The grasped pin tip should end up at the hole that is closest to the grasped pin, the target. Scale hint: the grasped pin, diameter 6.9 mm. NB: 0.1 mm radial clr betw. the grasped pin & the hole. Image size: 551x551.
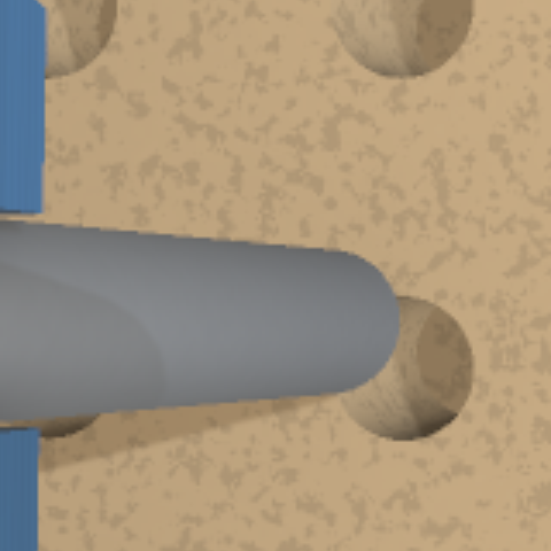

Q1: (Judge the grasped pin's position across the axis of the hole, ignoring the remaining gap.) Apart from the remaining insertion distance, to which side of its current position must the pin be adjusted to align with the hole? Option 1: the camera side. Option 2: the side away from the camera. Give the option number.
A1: 1
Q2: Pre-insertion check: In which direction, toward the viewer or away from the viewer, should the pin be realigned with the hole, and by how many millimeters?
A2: Toward the viewer, 2 mm
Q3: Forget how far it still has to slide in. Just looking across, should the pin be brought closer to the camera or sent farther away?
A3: closer
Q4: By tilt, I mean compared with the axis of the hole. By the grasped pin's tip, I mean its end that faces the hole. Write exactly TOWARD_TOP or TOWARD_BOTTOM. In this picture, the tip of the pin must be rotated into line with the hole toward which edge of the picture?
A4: TOWARD_TOP
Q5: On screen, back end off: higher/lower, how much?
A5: Higher, 2°
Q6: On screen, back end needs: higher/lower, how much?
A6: Lower, 2°
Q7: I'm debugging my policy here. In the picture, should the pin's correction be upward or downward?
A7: Downward
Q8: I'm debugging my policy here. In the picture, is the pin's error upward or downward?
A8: Upward
